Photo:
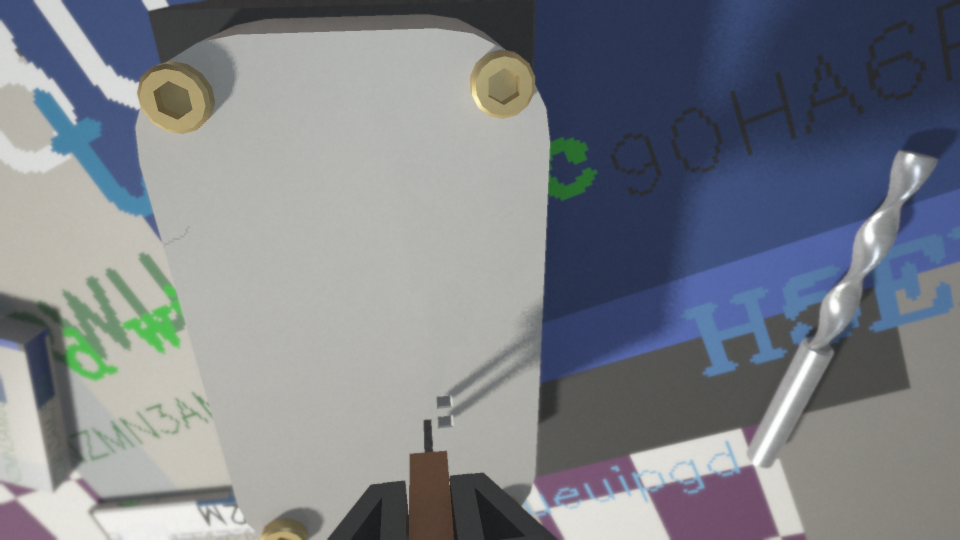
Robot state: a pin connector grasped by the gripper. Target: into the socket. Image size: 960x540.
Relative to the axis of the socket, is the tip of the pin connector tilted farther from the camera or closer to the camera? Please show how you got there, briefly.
If it were straight, the pin connector would be seen about 43° from end-on
It's seen about 41° from end-on
Its rear end leans 43 - 41 = 2° closer to the camera, so its tip points farther from the camera
So: farther
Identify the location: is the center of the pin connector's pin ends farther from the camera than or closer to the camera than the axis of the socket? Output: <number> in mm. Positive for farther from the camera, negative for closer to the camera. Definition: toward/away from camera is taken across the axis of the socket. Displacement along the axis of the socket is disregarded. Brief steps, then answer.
Tip at [428, 432], socket at [445, 412]
Gap along the axis ≈ 2.2 mm
Pushed straight in, it lands at [427, 421]
Its miss has a component of 7.3 px farther from the camera
Scale that way ≈ 5.62 px/mm
Offset = 7.3 / 5.62 = 1.3 mm
So: 1.3
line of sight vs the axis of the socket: 41 degrees
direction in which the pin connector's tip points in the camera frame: [-0.09, -0.44, 0.89]
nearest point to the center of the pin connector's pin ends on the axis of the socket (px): [446, 423]
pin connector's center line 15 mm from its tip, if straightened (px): [435, 526]
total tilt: 2 degrees
